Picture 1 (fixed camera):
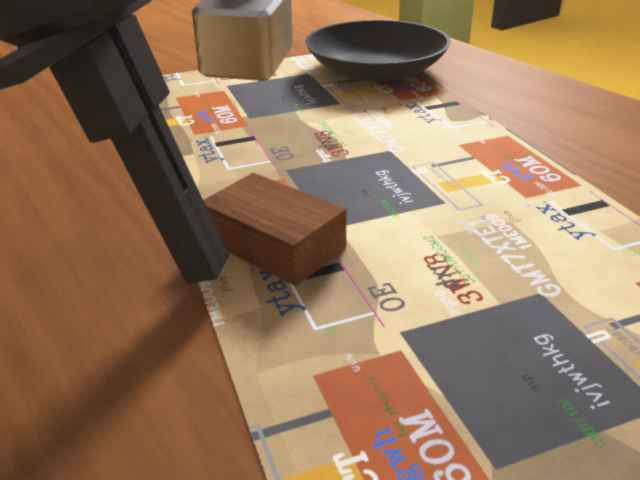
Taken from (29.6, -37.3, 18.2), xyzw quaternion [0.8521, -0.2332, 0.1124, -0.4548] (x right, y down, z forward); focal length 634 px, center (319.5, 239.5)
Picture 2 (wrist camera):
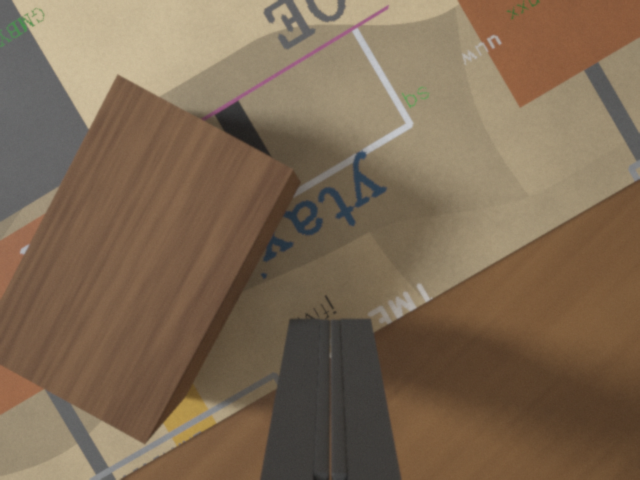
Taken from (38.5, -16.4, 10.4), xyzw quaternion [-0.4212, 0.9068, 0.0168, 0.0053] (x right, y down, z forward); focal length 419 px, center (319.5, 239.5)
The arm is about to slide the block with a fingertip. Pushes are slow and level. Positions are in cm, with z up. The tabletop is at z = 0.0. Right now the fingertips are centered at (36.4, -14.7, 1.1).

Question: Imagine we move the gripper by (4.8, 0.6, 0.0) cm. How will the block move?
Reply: It slides, and turns counterclockwise by about 30° (seen from above).
